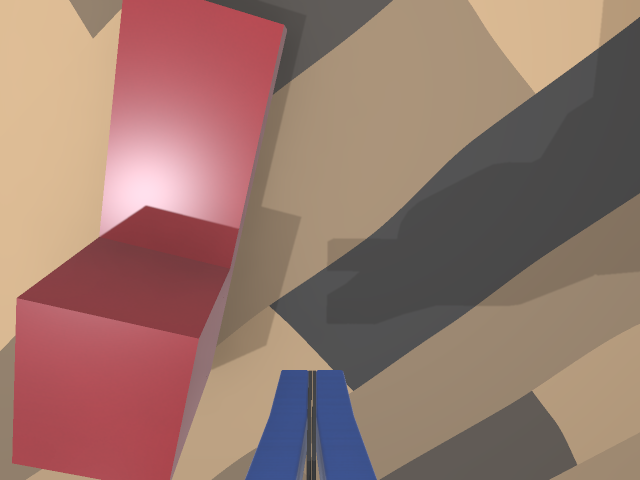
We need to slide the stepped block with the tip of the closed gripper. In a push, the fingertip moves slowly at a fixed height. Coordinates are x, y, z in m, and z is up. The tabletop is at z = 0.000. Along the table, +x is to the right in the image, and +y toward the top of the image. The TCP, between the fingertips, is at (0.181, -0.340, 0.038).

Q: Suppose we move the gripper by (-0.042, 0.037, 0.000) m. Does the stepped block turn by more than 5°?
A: Yes.

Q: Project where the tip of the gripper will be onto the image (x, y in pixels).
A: (177, 293)

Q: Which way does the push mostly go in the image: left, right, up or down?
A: left

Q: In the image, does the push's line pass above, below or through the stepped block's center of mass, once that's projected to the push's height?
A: Above it
